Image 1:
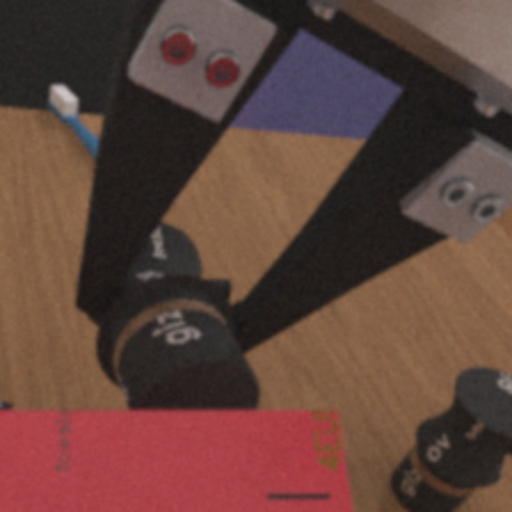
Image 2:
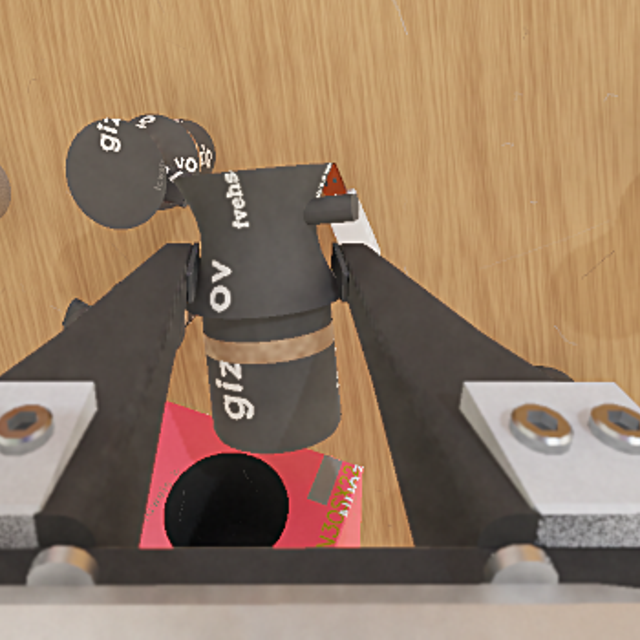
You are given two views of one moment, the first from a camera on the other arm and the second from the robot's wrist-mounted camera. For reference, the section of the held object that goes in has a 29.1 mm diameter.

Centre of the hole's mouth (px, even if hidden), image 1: [159, 477]
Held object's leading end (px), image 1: [199, 412]
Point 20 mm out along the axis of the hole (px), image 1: [157, 388]
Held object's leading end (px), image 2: [277, 423]
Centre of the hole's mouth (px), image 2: [226, 505]
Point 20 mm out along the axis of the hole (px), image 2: [218, 444]
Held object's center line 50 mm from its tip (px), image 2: [255, 204]
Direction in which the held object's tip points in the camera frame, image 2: [0.10, 0.99, 0.02]
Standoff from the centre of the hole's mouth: 20.0 mm
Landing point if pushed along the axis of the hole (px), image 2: [281, 483]
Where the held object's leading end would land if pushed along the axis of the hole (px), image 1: [203, 497]
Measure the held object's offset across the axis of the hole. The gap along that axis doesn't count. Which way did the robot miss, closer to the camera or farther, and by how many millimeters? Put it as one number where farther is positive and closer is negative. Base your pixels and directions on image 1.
+11.1 mm
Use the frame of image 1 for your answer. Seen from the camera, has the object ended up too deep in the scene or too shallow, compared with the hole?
Too deep
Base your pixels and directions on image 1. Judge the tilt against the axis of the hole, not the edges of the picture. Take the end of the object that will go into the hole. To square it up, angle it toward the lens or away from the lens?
Away from the lens
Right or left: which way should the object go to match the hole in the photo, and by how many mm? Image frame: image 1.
Left, 8.7 mm
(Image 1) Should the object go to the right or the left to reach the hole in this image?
The left
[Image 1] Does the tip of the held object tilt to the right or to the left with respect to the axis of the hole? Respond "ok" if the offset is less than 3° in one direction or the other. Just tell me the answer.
Right
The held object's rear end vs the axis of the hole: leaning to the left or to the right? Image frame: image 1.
Left
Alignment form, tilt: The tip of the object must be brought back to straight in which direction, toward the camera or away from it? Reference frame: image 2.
The tip must be brought back 24° away from the camera.
